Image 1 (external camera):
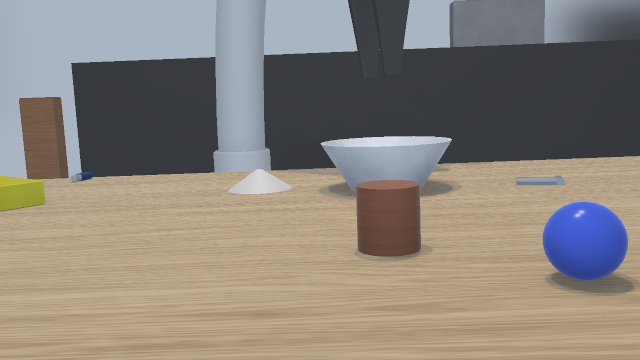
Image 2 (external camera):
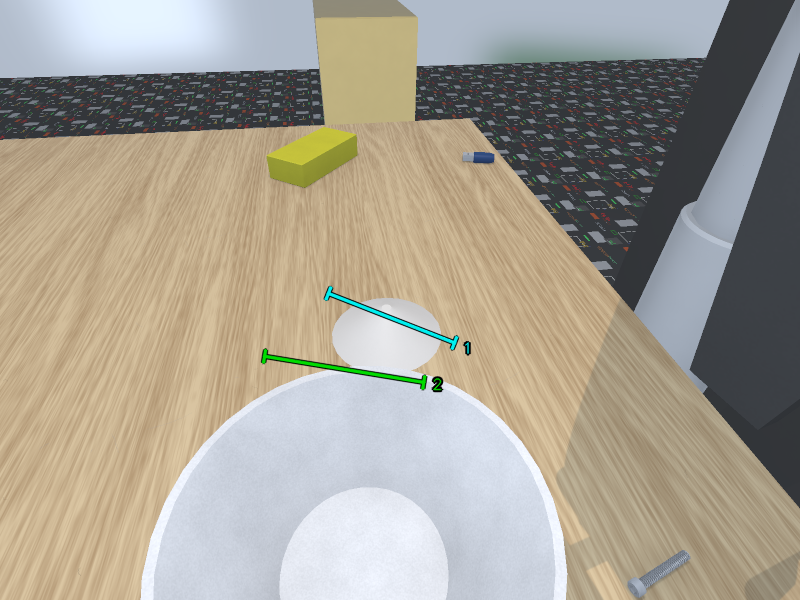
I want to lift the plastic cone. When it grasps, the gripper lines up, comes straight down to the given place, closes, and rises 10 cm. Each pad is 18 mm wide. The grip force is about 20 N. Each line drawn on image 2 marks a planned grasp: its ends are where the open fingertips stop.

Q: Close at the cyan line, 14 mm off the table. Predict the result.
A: It slips out of the fingers as they lift.
